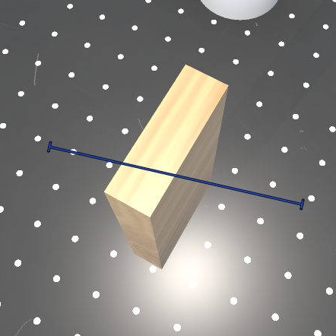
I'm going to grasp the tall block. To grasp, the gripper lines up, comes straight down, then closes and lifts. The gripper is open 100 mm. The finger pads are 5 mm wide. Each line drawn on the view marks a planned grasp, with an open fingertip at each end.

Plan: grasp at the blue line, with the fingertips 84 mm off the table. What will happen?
It's held firmly, and lifts cleanly.
